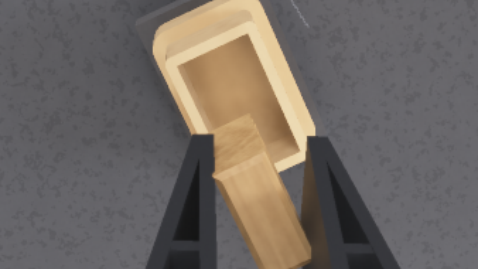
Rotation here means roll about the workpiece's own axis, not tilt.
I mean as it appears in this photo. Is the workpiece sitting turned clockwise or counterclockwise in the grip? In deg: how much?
counterclockwise, 27 degrees
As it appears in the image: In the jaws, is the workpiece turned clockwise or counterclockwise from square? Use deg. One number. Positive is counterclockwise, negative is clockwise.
27
